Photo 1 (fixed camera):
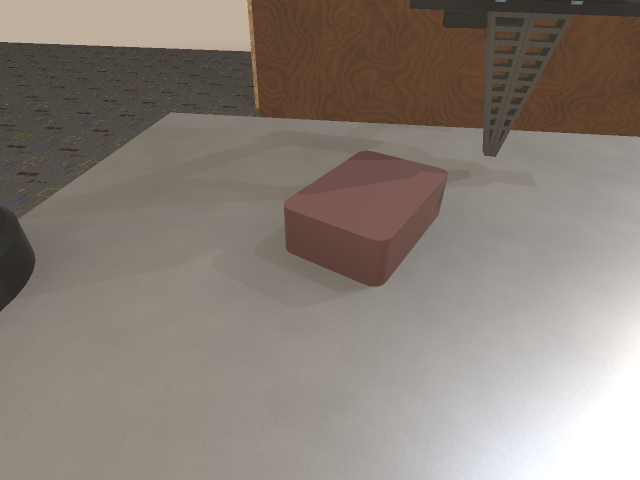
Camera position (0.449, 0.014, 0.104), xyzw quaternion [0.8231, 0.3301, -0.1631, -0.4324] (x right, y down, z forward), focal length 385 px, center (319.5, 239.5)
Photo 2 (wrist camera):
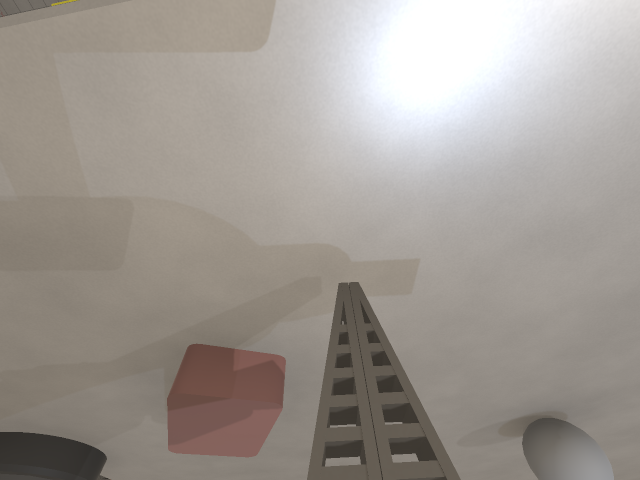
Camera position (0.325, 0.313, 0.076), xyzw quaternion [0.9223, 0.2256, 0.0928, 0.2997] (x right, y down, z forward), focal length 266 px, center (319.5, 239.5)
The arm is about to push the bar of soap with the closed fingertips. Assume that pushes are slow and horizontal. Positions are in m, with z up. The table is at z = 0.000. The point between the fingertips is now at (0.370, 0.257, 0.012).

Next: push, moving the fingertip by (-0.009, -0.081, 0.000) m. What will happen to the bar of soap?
It slides along with almost no turn.

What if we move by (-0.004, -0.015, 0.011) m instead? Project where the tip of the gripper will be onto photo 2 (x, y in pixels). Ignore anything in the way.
(318, 339)

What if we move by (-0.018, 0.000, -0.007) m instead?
(303, 261)

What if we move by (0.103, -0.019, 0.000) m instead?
(500, 376)
